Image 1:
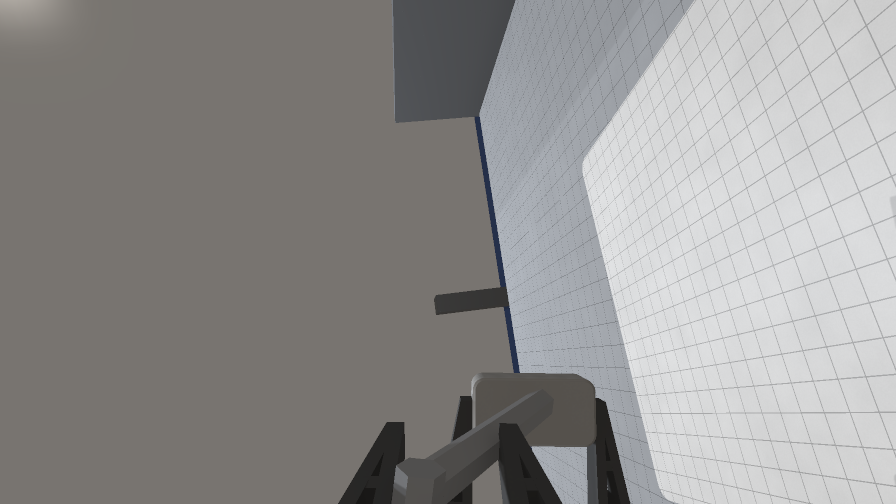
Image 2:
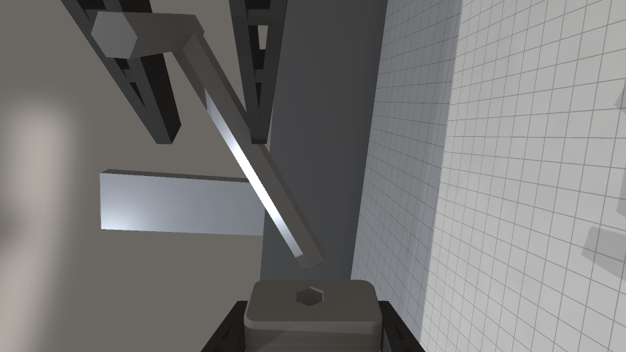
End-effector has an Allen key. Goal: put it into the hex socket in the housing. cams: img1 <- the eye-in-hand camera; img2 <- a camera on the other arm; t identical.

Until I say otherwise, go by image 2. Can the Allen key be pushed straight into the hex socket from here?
No. Swing the Allen key's tail end 26.4° right and 3.0° away from the camera, pivoting on its tip. Twist it 8.0° counterclockwise, as seen from its tail end. Shift the Allen key 1.6 mm left and 4.0 mm towards the camera. Then push it straight in.
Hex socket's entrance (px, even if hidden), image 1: [531, 408]
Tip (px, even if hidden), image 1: [541, 402]
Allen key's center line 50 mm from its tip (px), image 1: [484, 444]
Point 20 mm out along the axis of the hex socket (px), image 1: [541, 420]
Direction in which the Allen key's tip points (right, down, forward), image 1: [0.45, 0.05, 0.89]
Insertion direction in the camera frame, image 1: [0.01, 0.11, 0.99]
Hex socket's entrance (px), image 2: [309, 295]
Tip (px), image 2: [314, 261]
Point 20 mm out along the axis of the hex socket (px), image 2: [309, 244]
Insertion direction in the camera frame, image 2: [0.00, 0.95, 0.30]
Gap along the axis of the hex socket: 11.4 mm
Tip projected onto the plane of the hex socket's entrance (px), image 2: [314, 288]
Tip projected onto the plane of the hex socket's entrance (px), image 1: [535, 396]
